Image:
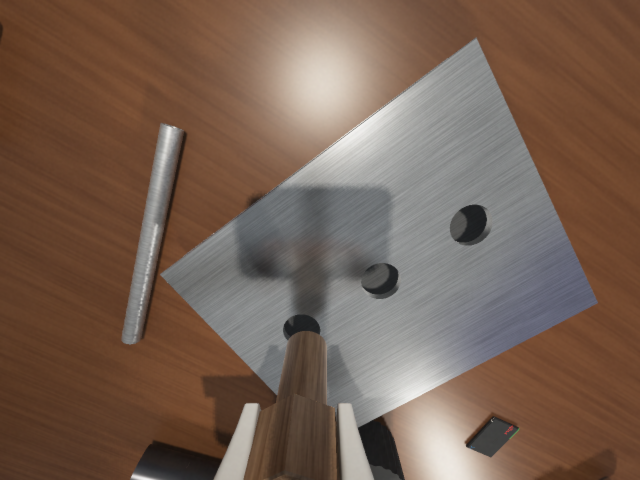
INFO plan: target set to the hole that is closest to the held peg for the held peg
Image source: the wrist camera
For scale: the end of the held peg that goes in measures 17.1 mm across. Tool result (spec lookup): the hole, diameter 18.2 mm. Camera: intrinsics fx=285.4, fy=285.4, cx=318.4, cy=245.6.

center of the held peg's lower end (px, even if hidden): [306, 345]
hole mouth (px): [301, 330]
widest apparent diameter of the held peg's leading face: 34 px
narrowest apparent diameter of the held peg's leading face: 27 px
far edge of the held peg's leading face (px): [305, 359]
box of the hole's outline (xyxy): [283, 314, 320, 346]
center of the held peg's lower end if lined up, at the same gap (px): [299, 353]
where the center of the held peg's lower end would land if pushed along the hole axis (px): [308, 323]
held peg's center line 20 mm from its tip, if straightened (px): [304, 381]
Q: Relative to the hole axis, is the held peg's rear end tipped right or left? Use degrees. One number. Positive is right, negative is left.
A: -1
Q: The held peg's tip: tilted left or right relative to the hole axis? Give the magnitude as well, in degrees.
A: 1° right
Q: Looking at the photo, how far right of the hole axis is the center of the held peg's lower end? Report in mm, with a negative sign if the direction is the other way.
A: 2.9
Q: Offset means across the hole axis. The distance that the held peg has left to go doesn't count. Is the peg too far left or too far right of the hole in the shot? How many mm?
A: Right, 2.9 mm
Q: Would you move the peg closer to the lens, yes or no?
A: No
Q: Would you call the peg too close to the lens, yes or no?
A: Yes
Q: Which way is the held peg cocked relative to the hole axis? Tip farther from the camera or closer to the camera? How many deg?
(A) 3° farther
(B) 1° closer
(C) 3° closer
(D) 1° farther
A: C
